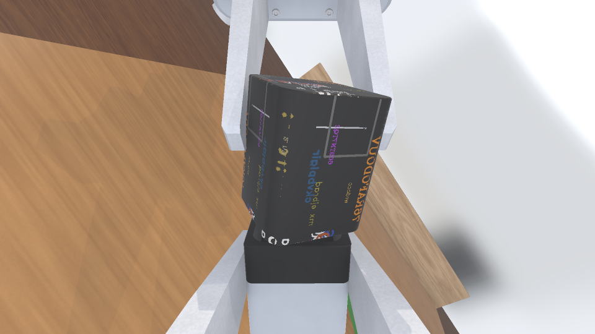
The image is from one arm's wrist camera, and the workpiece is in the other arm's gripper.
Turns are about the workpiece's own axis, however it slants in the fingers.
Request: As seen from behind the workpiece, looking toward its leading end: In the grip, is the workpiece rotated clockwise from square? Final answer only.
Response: no

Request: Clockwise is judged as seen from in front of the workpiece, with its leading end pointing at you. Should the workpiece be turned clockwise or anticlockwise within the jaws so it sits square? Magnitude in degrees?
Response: 25.2° anticlockwise

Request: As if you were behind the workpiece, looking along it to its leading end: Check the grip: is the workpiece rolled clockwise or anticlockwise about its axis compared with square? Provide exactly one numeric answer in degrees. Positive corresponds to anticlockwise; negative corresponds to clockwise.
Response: 25.2

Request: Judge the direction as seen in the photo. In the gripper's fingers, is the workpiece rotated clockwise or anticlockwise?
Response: anticlockwise
